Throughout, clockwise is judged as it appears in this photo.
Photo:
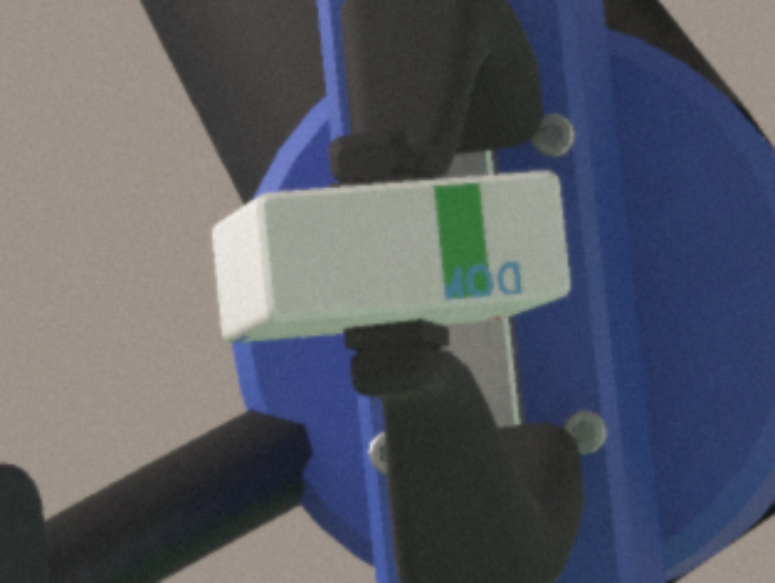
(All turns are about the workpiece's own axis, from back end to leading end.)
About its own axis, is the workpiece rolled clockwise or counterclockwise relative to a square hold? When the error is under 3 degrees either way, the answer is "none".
none
